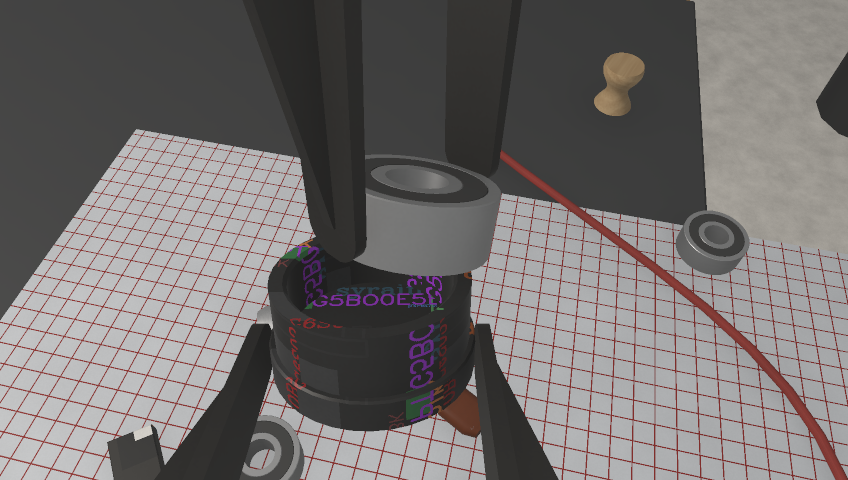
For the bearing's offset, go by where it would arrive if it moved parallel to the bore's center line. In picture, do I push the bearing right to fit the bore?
No
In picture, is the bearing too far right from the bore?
Yes
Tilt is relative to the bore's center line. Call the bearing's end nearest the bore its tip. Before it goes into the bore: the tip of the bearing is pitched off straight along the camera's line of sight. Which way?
Toward the lens
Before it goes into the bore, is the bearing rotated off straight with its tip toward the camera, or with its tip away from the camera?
It's rotated with its tip toward the camera.
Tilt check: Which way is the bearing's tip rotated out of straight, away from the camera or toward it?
The tip is rotated 7° toward the camera.
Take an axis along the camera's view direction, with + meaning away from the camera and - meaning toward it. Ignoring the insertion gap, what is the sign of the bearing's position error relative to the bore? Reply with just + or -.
+
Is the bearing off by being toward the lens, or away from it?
Away from the lens, 3 mm.
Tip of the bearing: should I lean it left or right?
Right.
